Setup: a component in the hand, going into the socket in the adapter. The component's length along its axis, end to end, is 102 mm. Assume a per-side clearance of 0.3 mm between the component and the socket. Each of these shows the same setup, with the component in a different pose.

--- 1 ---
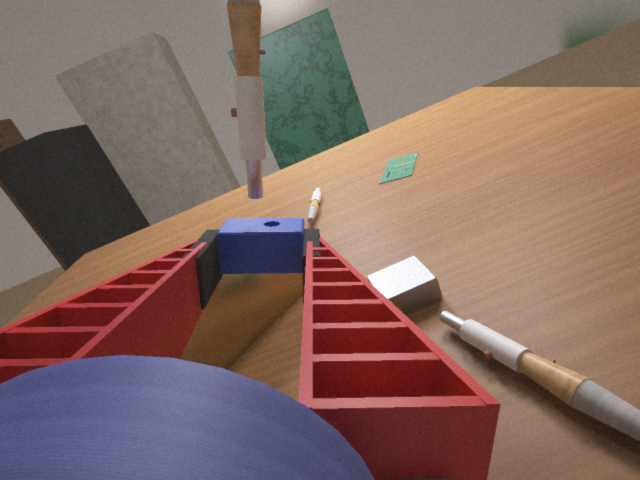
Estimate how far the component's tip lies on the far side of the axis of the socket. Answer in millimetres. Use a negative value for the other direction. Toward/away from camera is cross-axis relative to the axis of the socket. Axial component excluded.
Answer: 5.0

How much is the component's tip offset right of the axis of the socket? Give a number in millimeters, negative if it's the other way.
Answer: -6.3

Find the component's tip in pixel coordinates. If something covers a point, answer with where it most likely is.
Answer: (255, 197)

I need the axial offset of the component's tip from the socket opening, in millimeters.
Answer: 10.8 mm

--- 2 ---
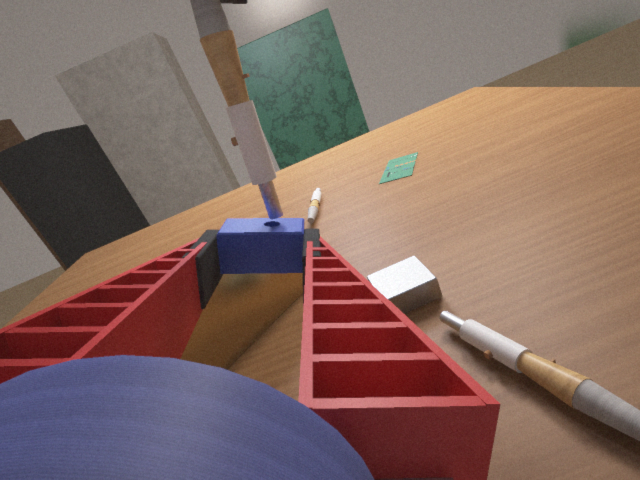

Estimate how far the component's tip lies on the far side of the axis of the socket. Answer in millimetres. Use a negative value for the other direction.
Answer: 1.9

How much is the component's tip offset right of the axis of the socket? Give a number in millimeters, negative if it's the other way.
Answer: 2.1

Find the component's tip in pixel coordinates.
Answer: (276, 216)

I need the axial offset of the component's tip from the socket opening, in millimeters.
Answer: 2.7 mm

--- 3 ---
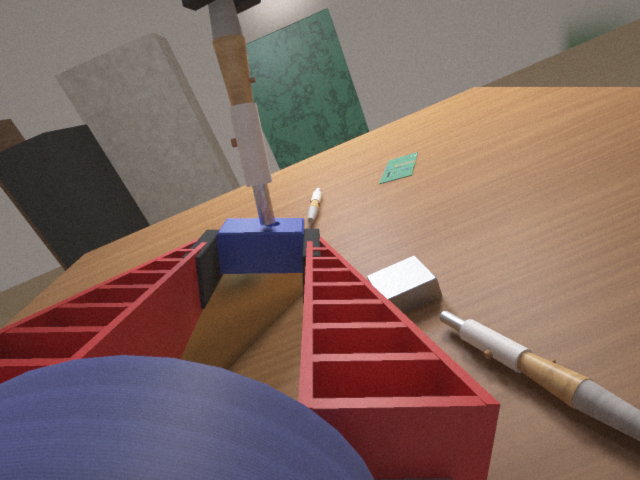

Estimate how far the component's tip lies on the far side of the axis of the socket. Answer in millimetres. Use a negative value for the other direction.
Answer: -4.9

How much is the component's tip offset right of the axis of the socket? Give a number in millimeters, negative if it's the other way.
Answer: -1.6

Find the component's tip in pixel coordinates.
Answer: (268, 223)

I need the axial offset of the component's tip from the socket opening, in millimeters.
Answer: 1.8 mm

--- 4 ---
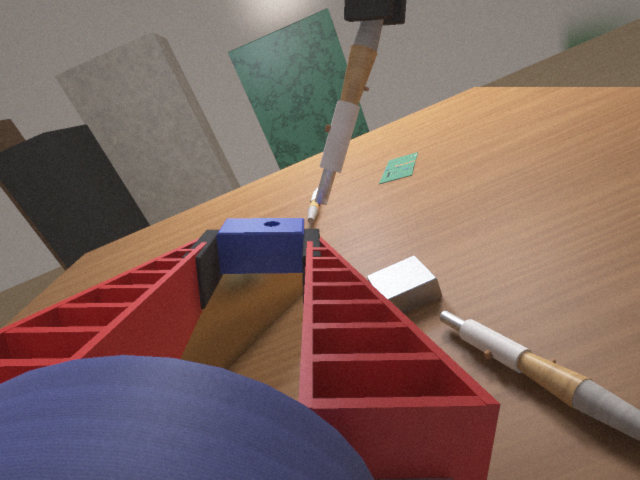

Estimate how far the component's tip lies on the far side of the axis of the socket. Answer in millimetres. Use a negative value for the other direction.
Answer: 22.7

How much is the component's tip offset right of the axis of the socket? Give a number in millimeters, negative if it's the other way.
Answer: 22.7

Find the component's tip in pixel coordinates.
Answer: (320, 203)

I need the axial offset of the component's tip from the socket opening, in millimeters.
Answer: 2.1 mm

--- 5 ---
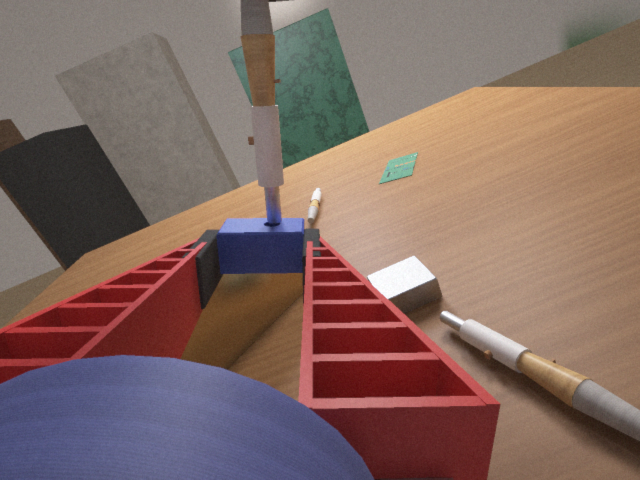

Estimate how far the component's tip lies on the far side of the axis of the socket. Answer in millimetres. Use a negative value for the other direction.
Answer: 2.4

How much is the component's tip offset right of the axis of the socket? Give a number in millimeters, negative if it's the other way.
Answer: 1.2

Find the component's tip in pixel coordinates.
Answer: (274, 221)

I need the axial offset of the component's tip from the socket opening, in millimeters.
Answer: 0.3 mm

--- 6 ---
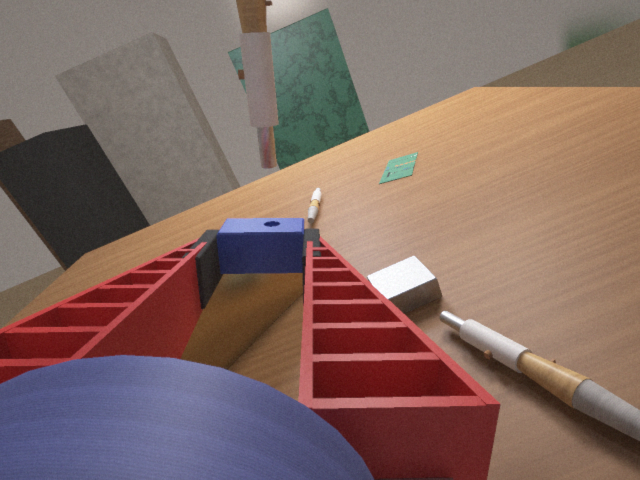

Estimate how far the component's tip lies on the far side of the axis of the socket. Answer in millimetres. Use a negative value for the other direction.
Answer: -0.2

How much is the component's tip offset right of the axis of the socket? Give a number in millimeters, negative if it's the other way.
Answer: 0.1

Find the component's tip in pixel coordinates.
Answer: (269, 166)

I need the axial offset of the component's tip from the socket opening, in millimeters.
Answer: 25.2 mm

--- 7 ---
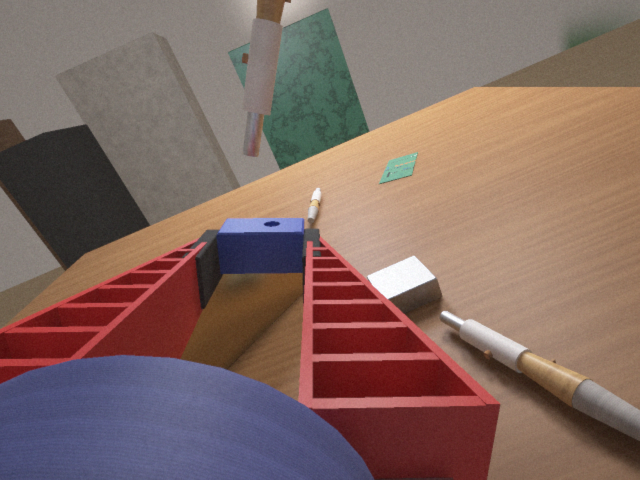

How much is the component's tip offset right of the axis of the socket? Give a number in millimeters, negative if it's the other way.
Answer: -7.1

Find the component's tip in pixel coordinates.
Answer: (250, 155)

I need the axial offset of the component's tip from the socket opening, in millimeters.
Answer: 29.8 mm

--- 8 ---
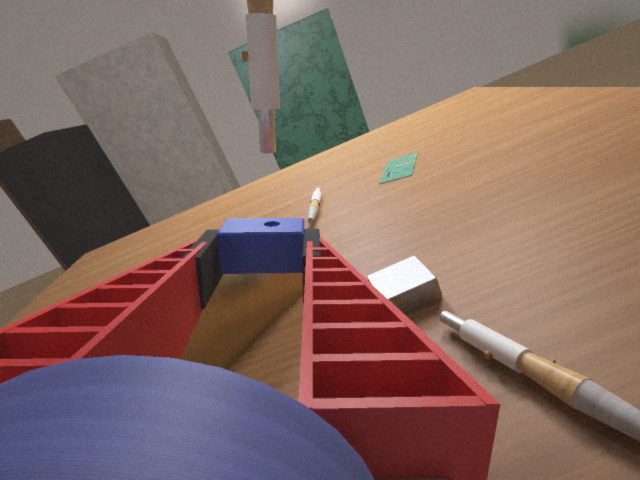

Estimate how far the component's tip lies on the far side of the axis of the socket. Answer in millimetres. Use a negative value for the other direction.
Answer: 0.0

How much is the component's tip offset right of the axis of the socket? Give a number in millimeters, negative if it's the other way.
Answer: 0.0

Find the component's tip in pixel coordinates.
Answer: (268, 152)

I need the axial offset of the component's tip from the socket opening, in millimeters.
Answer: 31.0 mm
